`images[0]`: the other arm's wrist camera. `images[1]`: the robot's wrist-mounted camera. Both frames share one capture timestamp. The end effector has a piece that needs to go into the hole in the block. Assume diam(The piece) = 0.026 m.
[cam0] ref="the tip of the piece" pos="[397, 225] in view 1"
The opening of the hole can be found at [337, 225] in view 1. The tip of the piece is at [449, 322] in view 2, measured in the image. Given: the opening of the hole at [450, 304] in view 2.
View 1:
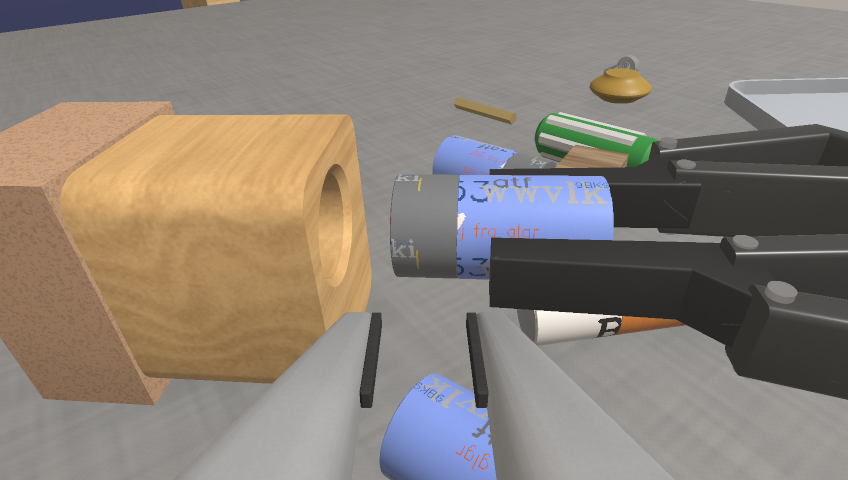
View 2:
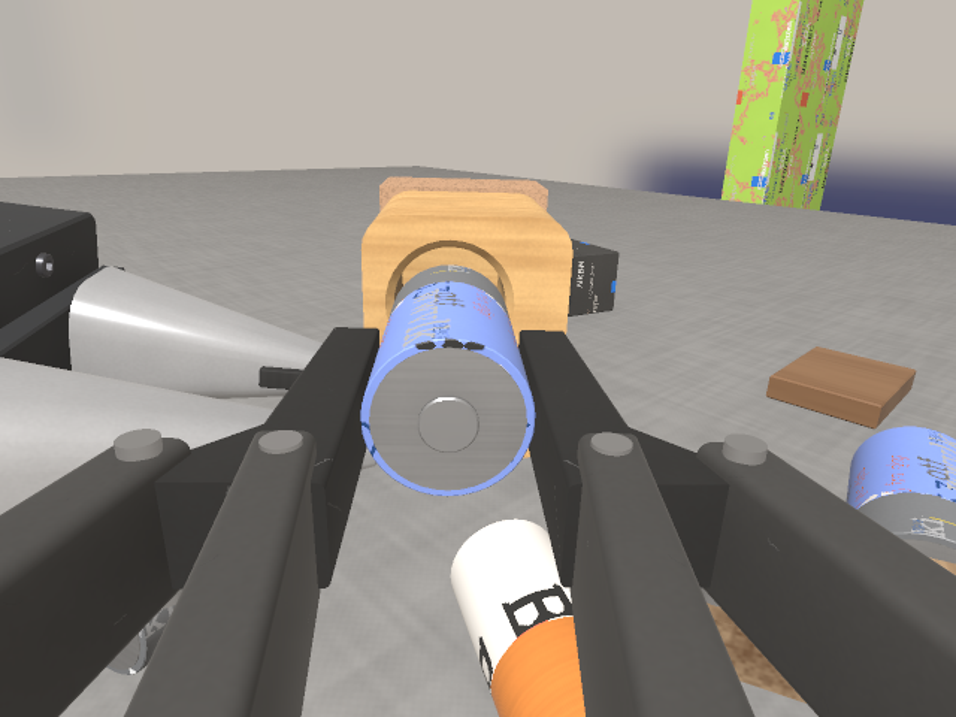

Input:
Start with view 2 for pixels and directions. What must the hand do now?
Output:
It's lined up and straight, so slide it straight in.
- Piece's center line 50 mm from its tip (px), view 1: [600, 229]
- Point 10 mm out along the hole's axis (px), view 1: [375, 226]
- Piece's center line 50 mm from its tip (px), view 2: [448, 422]
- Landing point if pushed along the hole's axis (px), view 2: [449, 303]
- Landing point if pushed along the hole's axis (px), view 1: [337, 224]
